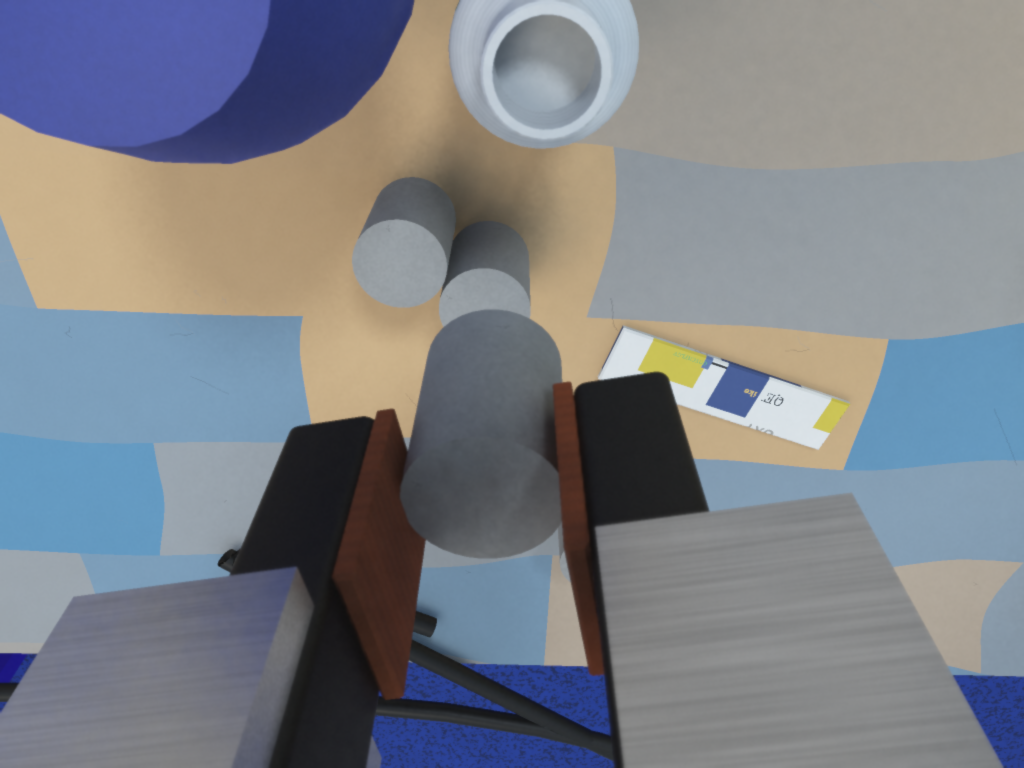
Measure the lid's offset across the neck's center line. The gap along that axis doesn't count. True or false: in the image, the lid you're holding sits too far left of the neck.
True
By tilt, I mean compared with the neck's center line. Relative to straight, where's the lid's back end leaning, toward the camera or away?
It's leaning away from the camera.
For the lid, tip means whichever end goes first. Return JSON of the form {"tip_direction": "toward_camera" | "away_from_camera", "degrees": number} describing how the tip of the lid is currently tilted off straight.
{"tip_direction": "toward_camera", "degrees": 4}
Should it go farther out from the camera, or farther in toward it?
Farther in toward the camera, 42.7 mm.
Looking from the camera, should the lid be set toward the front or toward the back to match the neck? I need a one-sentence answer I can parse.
It should be set toward the front.
